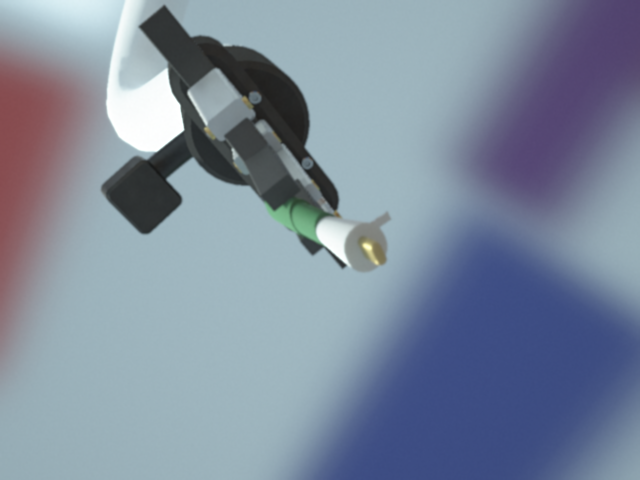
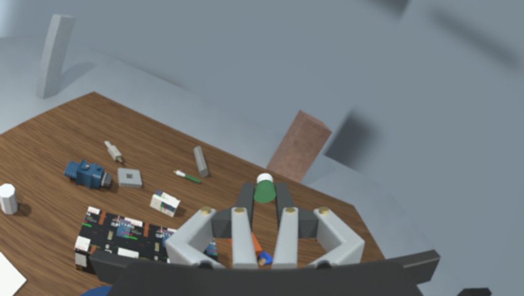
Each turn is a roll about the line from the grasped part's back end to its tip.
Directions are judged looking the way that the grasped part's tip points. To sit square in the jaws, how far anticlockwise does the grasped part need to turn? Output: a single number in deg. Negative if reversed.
-11

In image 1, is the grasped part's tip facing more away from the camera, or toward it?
toward
